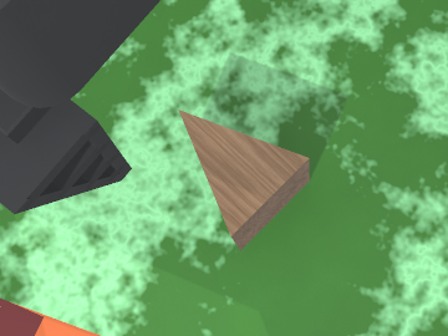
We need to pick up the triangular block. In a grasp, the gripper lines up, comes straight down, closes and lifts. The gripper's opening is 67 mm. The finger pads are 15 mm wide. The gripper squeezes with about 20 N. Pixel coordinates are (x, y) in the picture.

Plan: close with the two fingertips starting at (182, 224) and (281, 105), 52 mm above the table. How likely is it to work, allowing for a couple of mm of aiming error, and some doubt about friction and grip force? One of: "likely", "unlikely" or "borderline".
unlikely
